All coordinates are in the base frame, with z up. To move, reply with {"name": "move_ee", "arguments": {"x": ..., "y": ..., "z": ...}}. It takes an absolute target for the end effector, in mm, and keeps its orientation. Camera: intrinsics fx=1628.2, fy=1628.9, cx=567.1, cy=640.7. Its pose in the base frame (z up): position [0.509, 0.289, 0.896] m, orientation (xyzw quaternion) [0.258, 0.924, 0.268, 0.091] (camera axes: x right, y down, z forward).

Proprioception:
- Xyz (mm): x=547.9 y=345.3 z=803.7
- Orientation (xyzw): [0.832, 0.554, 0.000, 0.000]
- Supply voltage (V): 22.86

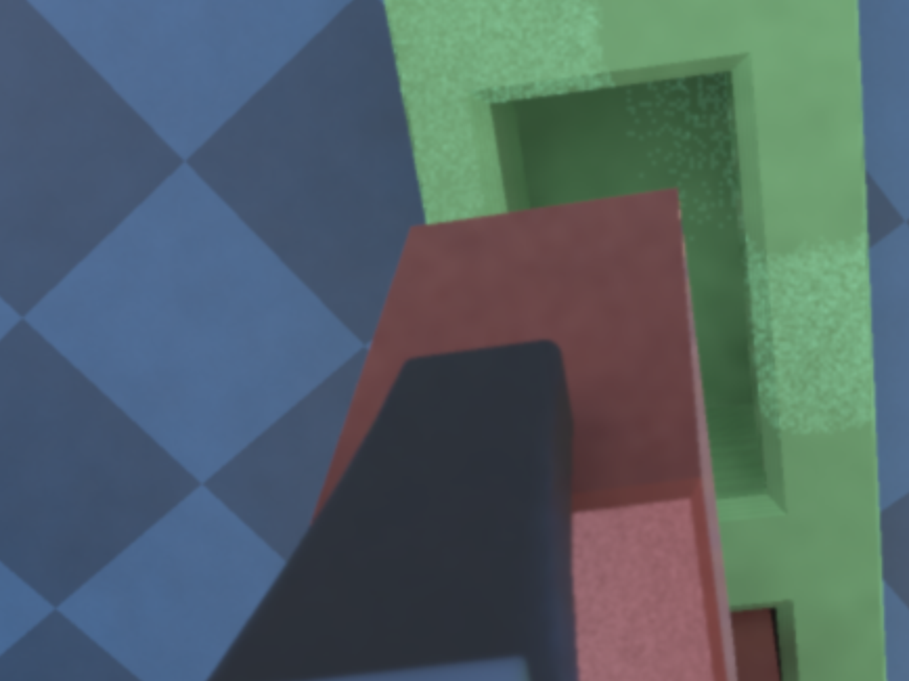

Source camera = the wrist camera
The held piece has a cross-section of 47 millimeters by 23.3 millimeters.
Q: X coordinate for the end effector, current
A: 547.9 mm
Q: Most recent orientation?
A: [0.832, 0.554, 0.000, 0.000]
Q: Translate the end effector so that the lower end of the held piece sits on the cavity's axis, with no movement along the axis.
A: {"name": "move_ee", "arguments": {"x": 543.0, "y": 347.1, "z": 803.7}}
